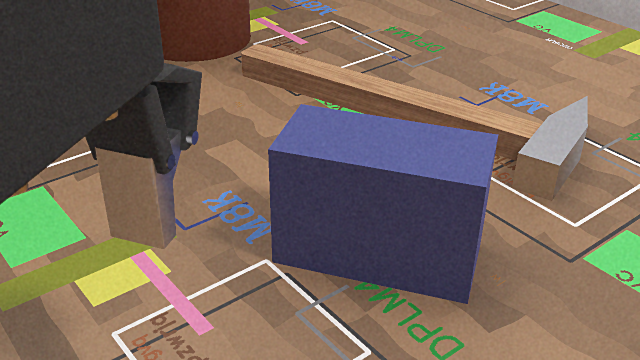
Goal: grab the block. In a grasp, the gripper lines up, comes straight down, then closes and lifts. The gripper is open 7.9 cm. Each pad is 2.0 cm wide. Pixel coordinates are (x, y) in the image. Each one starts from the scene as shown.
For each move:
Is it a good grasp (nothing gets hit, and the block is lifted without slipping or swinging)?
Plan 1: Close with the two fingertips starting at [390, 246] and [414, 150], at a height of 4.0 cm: Yes.
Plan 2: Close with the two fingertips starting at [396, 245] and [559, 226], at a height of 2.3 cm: No.
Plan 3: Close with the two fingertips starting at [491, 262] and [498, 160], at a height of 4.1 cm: Yes.
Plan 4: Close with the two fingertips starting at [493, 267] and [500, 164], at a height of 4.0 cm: Yes.
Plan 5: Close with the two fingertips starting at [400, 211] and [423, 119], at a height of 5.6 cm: Yes.
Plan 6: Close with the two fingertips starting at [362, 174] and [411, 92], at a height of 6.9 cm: No.
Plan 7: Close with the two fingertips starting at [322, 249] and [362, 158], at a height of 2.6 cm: Yes.
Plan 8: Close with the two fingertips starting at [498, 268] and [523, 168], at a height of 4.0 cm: No.
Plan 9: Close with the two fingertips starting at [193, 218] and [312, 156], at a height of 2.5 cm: No.
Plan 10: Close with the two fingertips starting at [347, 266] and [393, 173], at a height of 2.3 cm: Yes.
